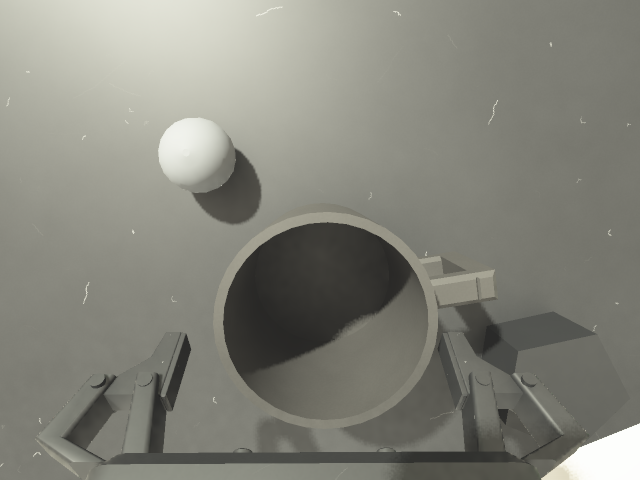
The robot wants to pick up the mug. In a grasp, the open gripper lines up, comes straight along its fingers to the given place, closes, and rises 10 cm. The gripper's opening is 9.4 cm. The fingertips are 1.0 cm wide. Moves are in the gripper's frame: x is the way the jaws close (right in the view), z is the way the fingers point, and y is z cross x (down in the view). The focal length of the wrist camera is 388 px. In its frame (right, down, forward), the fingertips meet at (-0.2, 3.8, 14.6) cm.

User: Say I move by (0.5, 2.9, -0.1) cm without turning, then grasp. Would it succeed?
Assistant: No

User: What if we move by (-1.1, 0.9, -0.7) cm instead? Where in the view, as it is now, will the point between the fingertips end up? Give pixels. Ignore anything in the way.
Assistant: (286, 371)

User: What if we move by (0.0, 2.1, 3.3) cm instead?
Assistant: (314, 311)

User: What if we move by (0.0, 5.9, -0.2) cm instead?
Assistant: (314, 423)

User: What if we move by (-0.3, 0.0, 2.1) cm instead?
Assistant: (308, 299)

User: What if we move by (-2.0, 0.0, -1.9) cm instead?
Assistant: (253, 387)

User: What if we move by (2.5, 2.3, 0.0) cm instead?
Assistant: (375, 374)

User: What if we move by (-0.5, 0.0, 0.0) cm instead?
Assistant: (301, 340)
